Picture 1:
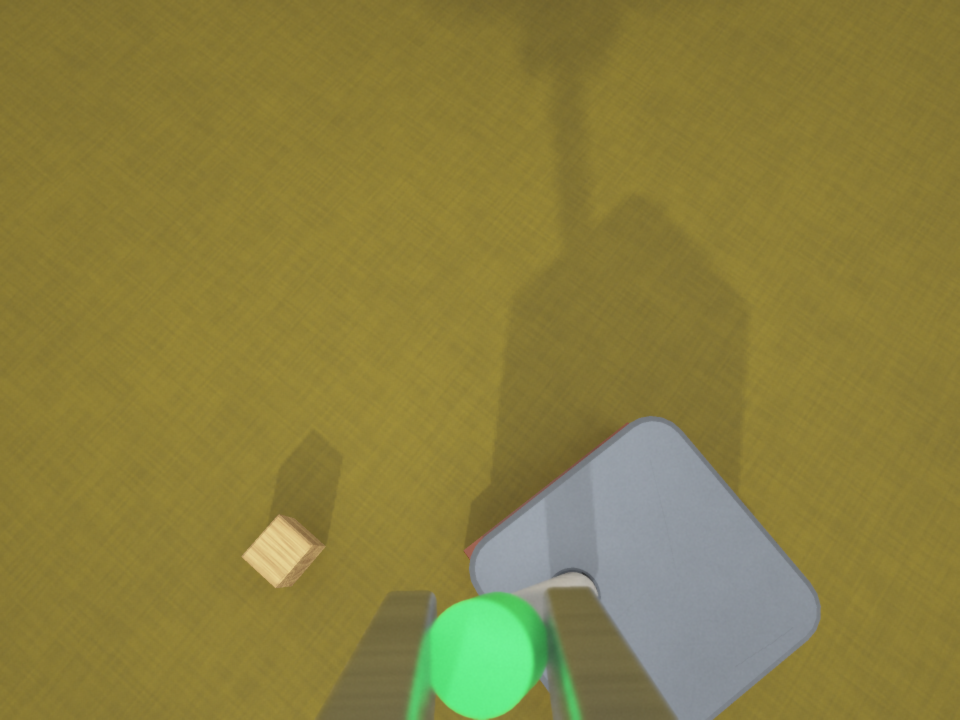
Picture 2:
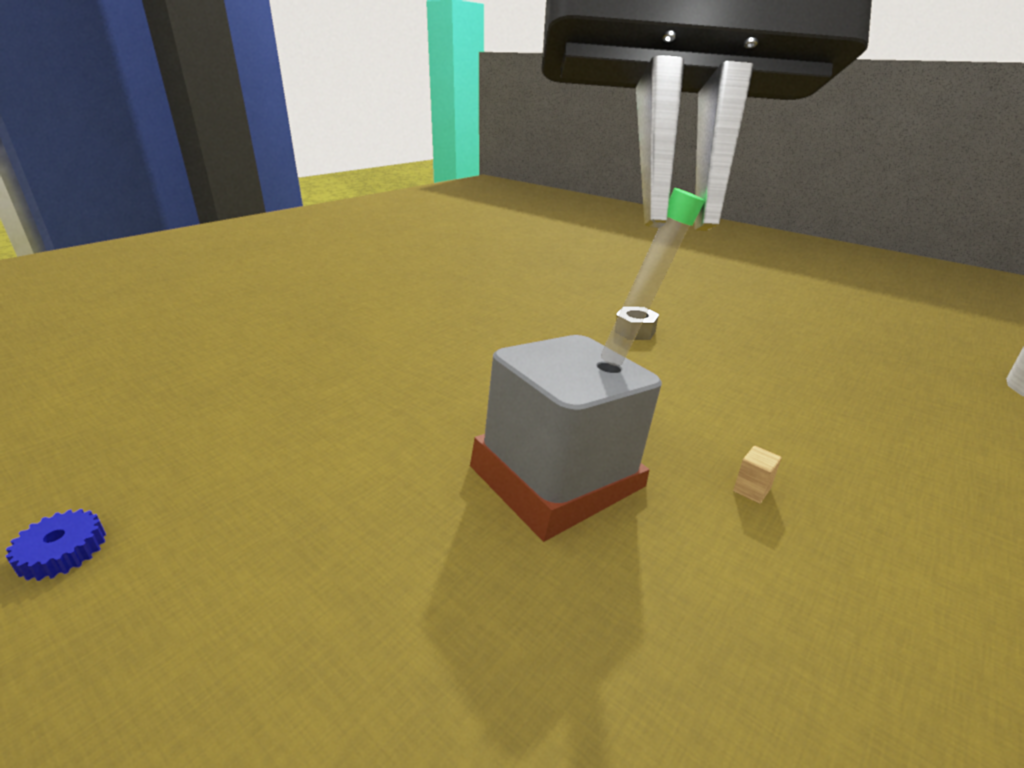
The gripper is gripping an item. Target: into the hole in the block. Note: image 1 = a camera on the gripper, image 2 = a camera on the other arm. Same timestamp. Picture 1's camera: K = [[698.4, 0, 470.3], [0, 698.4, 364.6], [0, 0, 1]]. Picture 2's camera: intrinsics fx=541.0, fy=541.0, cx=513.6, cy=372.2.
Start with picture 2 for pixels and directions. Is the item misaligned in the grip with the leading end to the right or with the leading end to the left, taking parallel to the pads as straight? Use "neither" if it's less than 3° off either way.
Left

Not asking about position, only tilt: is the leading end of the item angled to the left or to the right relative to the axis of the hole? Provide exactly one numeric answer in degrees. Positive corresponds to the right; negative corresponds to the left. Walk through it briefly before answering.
Leading end at [610, 360]
50 mm back along its center line: [653, 271]
If it were straight, that would be at [631, 265]
The difference has a component of 23.0 px to the right
At about 2.15 px/mm, that's 23.0 / 2.15 = 10.7 mm
Its rear end leans asin(10.7 / 50) = 12° that way, so its leading end points to the left
Final answer: -12
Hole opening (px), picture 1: [573, 596]
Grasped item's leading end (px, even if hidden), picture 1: [574, 597]
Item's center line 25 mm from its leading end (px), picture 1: [557, 607]
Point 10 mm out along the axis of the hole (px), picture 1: [576, 600]
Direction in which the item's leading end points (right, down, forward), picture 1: [0.28, 0.22, 0.93]
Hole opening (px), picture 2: [609, 367]
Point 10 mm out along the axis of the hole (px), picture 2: [613, 349]
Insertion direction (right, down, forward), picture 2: [-0.11, 0.89, 0.44]
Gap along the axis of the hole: 3.9 mm
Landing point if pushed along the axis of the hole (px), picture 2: [609, 367]
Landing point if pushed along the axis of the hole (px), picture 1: [572, 595]

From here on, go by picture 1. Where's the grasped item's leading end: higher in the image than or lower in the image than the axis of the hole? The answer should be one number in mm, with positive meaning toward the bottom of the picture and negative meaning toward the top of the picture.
-0.1
